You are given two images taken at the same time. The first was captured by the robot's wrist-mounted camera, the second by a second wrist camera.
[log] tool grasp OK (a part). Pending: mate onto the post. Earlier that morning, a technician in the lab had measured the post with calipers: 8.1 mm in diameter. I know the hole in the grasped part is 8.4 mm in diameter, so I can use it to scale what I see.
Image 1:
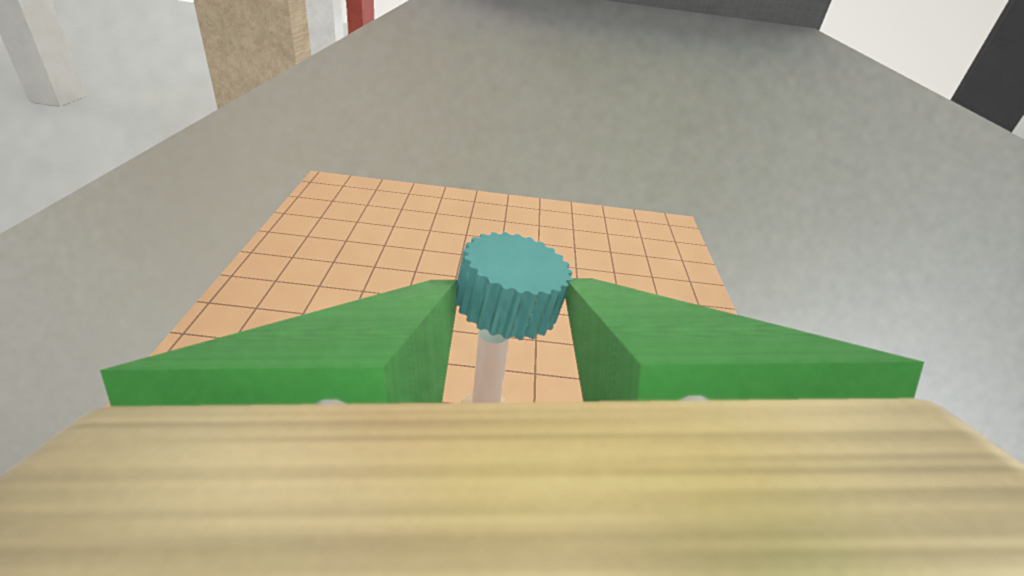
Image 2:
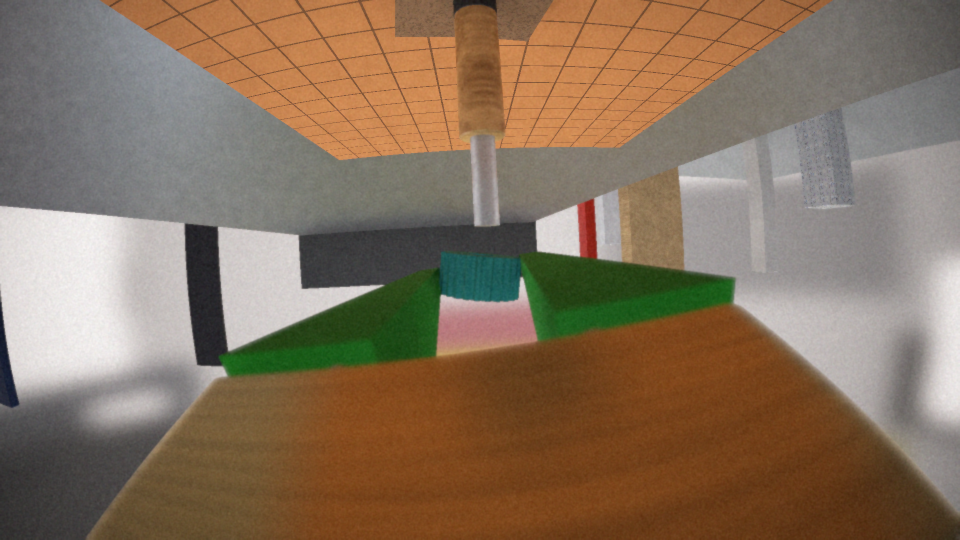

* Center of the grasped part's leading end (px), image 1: [506, 305]
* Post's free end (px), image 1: [494, 332]
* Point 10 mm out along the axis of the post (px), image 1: [497, 301]
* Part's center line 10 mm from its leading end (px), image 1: [515, 271]
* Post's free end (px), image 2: [487, 225]
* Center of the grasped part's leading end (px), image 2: [481, 254]
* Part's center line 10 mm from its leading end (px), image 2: [479, 285]
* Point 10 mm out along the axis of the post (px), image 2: [488, 257]
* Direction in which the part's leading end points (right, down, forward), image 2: [0.08, -0.99, -0.09]
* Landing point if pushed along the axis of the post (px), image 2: [480, 226]
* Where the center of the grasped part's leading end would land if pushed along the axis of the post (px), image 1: [502, 333]

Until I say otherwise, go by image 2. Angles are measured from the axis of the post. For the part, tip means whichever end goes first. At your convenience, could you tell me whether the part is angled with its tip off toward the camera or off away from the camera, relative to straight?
Toward

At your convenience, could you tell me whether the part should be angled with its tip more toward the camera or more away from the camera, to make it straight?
Away

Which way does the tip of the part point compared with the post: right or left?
Right
